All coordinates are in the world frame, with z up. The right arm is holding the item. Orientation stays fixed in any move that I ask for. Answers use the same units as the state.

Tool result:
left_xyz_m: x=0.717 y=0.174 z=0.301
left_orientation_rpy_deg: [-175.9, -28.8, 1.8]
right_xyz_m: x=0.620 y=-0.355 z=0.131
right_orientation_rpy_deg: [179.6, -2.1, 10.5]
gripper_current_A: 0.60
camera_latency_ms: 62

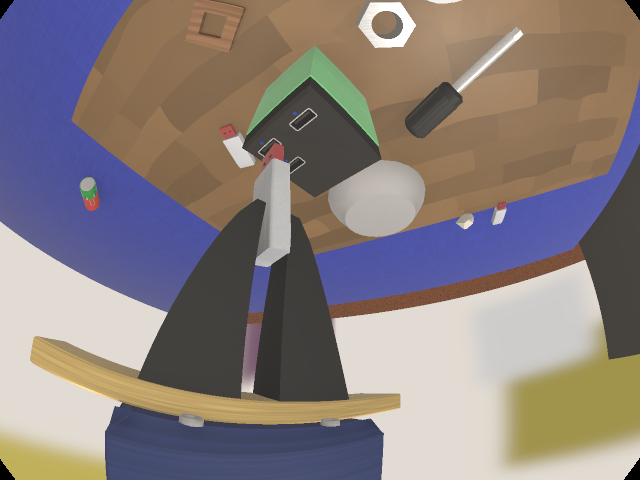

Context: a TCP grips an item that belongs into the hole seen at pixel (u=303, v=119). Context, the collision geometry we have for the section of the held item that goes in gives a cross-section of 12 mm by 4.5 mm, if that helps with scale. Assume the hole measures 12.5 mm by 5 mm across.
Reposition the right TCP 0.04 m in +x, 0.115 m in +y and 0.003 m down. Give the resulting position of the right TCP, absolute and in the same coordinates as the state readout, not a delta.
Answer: x=0.660 y=-0.240 z=0.128
